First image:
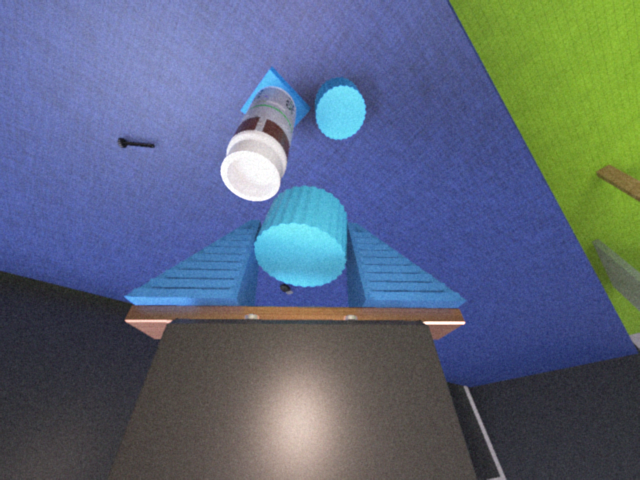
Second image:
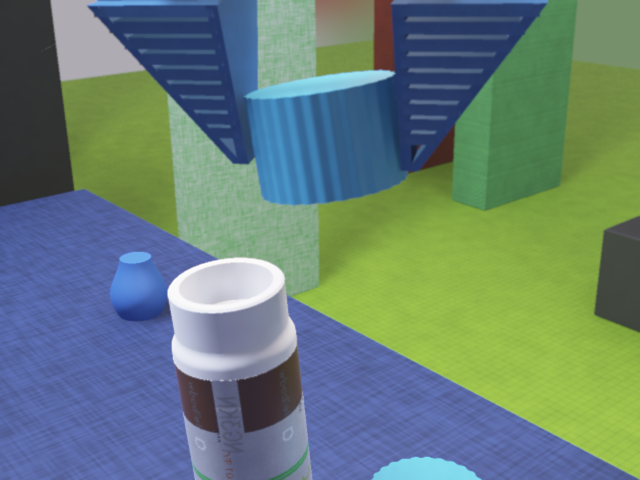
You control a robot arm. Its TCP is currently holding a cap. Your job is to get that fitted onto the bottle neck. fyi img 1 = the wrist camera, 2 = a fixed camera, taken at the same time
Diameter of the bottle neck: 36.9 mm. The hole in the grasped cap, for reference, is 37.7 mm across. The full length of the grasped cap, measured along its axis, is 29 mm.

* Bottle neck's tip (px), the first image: [250, 179]
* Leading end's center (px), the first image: [308, 219]
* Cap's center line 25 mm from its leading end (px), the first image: [300, 253]
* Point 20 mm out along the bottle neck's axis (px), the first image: [243, 199]
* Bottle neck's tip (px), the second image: [226, 282]
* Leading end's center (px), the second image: [334, 184]
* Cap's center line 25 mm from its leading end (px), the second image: [321, 98]
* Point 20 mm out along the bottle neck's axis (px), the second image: [217, 224]
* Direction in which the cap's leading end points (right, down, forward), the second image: [0.15, 0.95, 0.29]
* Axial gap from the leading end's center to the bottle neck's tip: 33 mm
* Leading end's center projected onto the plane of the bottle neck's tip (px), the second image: [343, 287]
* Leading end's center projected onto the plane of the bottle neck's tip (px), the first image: [310, 183]
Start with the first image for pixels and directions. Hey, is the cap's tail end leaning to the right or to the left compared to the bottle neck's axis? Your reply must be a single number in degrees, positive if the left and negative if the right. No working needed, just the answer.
6.9
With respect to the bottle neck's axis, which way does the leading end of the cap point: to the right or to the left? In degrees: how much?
Right, 6.9 degrees
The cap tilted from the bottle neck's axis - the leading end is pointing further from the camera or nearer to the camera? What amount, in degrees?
Further, 4.7 degrees
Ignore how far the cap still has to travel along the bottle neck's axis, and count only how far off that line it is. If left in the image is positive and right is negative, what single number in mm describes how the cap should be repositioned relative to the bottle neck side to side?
+37 mm
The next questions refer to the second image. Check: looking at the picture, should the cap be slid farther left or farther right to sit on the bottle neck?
Farther left
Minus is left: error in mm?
36 mm
